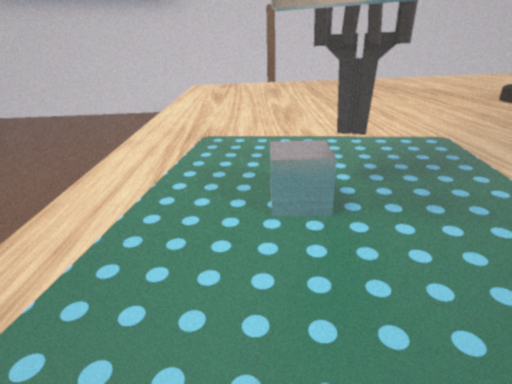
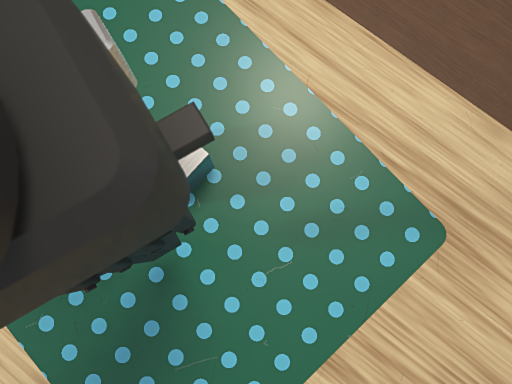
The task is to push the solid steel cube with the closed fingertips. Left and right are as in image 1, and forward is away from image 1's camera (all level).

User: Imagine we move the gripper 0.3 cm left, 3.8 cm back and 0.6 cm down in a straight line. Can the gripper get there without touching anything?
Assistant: Yes
